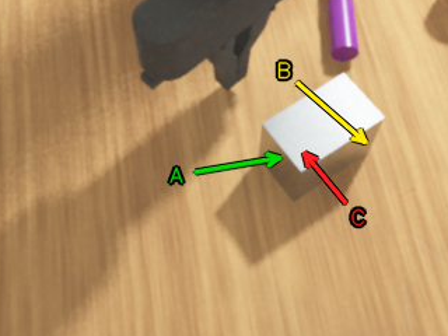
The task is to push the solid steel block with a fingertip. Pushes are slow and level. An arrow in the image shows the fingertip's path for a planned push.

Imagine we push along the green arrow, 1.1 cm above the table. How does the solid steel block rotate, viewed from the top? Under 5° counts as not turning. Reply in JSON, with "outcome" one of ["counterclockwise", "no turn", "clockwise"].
{"outcome": "no turn"}
